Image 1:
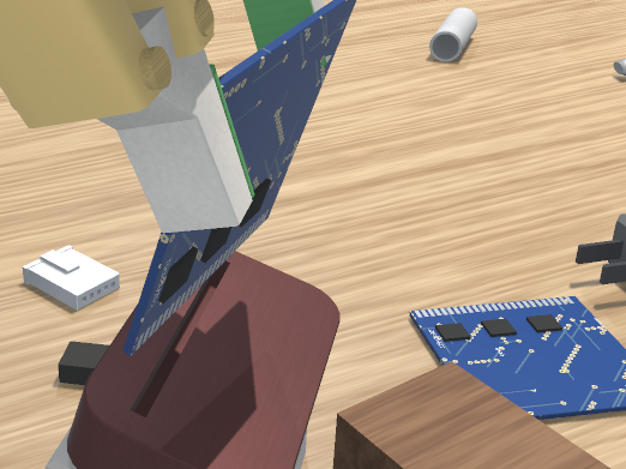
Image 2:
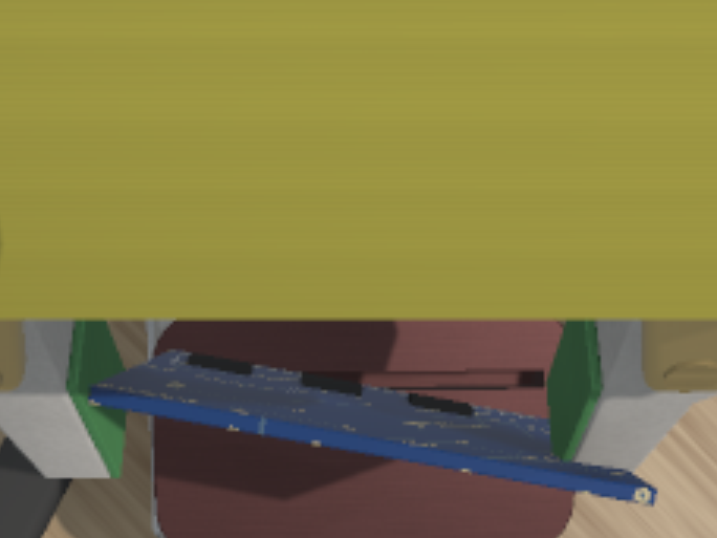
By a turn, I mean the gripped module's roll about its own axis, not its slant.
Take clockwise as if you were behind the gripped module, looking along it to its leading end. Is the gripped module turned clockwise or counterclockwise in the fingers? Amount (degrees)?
Clockwise, 11°
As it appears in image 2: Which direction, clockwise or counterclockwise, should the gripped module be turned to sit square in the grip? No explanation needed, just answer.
Counterclockwise
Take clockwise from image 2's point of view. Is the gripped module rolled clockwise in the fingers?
Yes
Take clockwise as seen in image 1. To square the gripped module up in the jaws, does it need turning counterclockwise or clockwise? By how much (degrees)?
Counterclockwise, 11°
